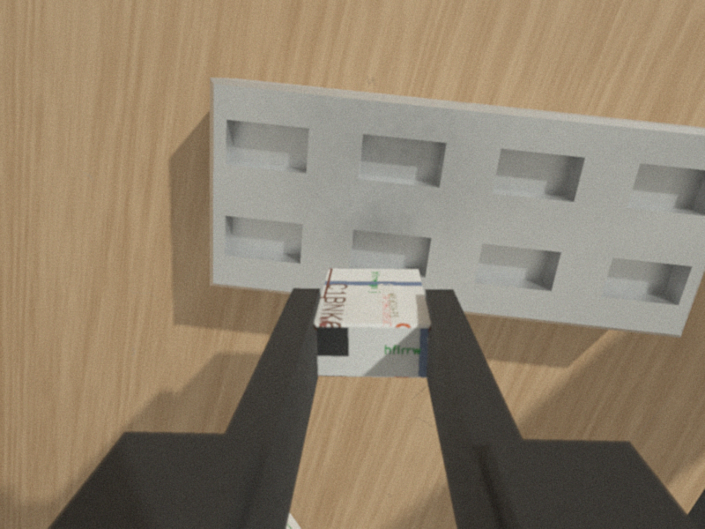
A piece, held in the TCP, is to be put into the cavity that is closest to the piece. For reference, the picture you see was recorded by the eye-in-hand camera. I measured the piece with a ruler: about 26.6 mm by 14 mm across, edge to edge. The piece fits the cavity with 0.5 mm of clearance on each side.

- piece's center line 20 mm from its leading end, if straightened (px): (372, 319)
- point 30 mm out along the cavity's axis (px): (391, 285)

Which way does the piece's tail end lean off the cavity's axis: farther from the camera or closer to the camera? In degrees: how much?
0.6° closer
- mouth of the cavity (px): (389, 253)
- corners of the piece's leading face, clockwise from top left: (331, 269), (416, 270), (414, 309), (332, 308)

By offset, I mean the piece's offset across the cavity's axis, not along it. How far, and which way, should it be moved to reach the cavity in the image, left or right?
5.5 mm right

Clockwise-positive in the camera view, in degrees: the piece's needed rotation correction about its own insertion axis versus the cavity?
6.1°

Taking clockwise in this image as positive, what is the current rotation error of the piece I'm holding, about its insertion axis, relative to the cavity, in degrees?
-6.1°
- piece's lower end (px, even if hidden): (373, 290)

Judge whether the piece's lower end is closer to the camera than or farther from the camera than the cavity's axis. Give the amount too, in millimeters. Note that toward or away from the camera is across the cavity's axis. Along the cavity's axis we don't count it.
1.9 mm farther

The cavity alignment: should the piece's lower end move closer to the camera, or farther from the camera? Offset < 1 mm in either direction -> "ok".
closer
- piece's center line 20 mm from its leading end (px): (372, 318)
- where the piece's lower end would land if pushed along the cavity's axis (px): (374, 258)
